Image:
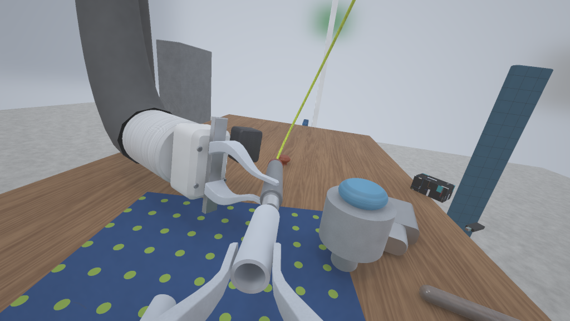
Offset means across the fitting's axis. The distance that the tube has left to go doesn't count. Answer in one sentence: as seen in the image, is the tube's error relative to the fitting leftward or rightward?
Its error is leftward.
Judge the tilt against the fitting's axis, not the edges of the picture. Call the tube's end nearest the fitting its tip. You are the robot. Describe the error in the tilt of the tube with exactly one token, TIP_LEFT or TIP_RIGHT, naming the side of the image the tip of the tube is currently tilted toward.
TIP_RIGHT
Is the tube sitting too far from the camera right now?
No
